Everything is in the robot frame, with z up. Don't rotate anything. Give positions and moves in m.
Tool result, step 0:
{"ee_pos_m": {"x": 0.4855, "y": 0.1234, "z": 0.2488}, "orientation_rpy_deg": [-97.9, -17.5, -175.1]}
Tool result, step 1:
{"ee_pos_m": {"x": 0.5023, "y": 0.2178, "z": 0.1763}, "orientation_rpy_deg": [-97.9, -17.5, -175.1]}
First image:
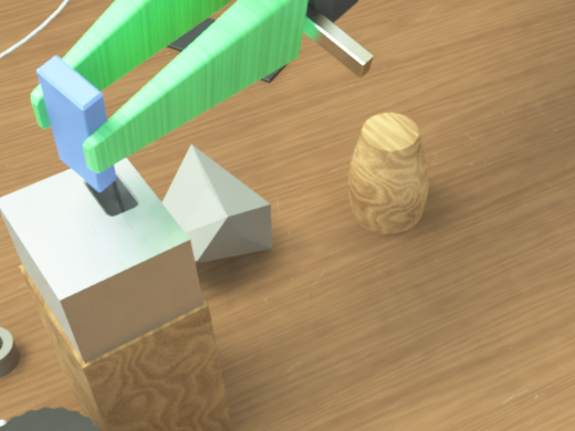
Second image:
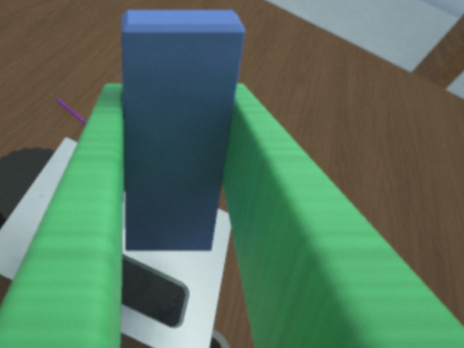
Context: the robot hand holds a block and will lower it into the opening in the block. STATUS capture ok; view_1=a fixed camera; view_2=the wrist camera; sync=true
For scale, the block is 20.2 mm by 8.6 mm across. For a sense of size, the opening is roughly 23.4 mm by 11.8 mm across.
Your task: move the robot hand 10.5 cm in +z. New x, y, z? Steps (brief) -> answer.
Now at {"x": 0.5023, "y": 0.2178, "z": 0.1763}
Move by {"x": 0.0000, "y": 0.0000, "z": 0.1050}
x: 0.5023 + 0.0000 = 0.5023
y: 0.2178 + 0.0000 = 0.2178
z: 0.1763 + 0.1050 = 0.2813
Final answer: {"x": 0.5023, "y": 0.2178, "z": 0.2813}
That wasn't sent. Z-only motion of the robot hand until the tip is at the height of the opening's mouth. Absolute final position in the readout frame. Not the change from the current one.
{"x": 0.5023, "y": 0.2178, "z": 0.1622}
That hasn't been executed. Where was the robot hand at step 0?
{"x": 0.4855, "y": 0.1234, "z": 0.2488}
